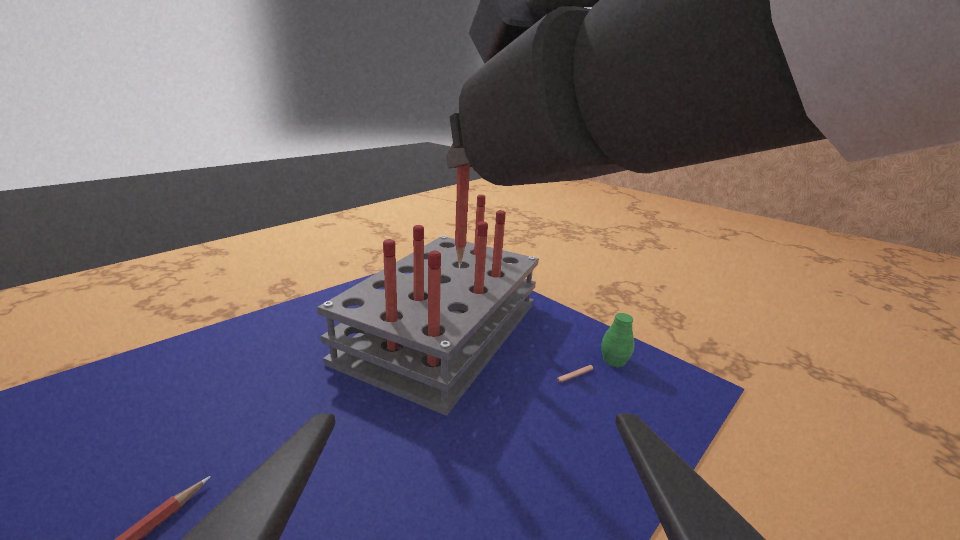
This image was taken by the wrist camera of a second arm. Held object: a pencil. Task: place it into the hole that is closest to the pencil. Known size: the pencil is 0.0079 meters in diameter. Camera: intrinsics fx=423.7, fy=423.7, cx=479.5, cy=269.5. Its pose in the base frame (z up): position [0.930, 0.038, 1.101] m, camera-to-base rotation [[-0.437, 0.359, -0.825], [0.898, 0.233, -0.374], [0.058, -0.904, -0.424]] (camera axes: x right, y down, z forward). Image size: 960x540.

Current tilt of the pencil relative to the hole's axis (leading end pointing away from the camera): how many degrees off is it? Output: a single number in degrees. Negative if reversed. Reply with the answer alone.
0

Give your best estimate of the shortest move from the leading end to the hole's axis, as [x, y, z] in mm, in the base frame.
[0.8, 0.7, 0.0]

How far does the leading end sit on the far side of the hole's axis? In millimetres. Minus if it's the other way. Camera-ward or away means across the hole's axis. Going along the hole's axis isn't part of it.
1.0

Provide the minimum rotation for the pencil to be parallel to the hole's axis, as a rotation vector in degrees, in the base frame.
[0, 0, 0]

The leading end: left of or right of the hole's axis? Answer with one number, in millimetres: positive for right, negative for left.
-0.2

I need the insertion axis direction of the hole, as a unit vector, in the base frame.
[0.00, 0.00, -1.00]
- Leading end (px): (459, 268)
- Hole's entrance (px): (458, 307)
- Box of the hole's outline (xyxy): [447, 302, 468, 312]
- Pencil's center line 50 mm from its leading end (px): (462, 199)
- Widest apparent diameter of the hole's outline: 21 px
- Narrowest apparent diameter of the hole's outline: 10 px
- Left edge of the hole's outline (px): (447, 307)
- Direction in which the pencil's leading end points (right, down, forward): [-0.06, 0.90, 0.42]
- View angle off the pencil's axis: 65°
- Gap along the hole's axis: 31.4 mm
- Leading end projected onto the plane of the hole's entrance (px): (457, 306)
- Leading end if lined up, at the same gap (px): (459, 269)
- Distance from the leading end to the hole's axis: 1.0 mm
